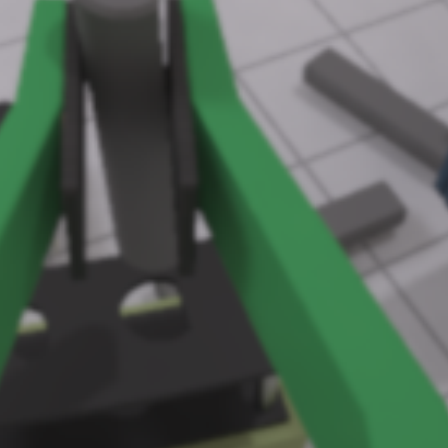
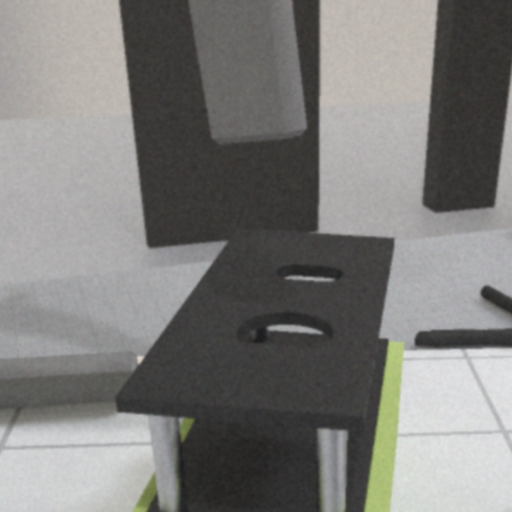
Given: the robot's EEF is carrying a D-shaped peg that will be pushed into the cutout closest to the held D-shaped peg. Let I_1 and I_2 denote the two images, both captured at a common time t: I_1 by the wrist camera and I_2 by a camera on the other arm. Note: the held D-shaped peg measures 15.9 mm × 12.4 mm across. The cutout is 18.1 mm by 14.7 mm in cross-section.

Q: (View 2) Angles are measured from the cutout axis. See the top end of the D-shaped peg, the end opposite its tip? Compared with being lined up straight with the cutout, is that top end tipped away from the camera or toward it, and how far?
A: Away from the camera, 7.7 degrees.
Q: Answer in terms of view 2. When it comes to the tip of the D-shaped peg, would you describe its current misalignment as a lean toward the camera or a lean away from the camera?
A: Toward
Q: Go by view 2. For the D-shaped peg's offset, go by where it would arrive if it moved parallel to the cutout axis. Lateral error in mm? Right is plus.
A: -3 mm
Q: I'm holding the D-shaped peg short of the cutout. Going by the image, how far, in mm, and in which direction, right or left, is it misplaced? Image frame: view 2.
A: 3 mm, left
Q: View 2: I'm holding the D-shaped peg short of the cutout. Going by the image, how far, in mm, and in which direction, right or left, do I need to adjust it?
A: 3 mm, right
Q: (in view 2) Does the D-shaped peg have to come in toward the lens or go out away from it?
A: in
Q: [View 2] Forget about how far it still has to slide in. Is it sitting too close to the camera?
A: No
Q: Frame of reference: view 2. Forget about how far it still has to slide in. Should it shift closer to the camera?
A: Yes
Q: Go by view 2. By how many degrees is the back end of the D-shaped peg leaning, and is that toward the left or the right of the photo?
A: 6.9°, toward the left.
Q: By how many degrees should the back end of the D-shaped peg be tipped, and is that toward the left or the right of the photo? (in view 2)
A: 6.9°, toward the right.
